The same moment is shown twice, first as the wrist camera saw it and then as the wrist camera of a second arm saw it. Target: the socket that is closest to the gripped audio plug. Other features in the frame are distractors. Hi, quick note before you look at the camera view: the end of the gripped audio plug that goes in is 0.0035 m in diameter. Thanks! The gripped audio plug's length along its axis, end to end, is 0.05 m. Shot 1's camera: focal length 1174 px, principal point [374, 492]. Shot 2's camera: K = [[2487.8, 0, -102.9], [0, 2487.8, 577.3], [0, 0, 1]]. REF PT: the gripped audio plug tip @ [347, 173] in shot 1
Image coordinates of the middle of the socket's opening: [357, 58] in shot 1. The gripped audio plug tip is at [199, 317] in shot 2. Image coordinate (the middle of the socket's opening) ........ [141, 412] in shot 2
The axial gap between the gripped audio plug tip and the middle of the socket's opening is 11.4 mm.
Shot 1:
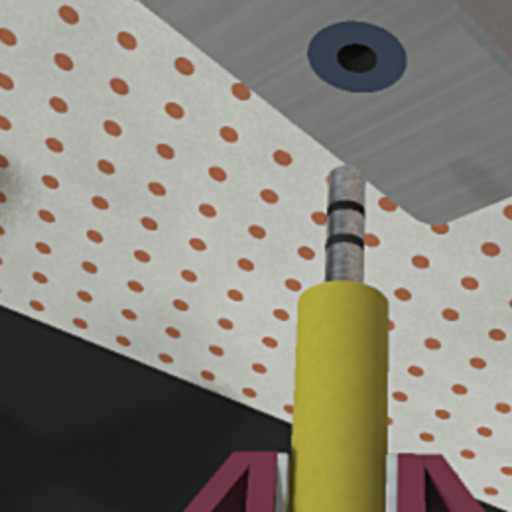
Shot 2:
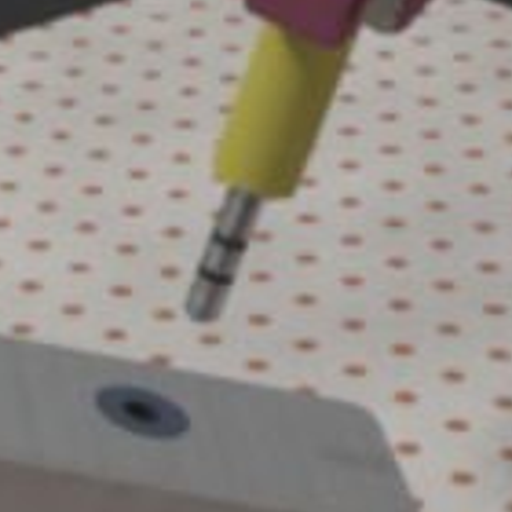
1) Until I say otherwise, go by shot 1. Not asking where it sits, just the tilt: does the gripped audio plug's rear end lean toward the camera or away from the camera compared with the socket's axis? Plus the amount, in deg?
0°
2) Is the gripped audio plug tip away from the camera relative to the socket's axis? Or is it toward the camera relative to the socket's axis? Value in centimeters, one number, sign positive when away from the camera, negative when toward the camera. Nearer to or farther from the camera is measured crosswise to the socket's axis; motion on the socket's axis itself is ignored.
+0.22
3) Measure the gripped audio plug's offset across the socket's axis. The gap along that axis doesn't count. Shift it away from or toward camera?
Toward
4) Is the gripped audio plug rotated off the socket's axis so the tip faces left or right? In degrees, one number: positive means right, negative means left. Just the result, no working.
-4
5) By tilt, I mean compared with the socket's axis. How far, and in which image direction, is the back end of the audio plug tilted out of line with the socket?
4° to the right
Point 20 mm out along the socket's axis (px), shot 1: [337, 238]
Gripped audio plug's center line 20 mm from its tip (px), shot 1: [341, 365]
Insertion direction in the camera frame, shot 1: [0.08, -0.93, 0.37]
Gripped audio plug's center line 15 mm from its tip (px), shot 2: [256, 168]
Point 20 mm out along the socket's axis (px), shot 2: [207, 224]
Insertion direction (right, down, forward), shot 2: [-0.24, 0.81, 0.53]
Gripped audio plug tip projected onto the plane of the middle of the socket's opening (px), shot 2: [161, 422]
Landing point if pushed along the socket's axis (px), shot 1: [357, 74]
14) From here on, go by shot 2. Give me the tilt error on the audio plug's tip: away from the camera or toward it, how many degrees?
Toward the camera, 4°
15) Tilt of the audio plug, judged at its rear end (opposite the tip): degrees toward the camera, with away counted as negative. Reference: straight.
-4°
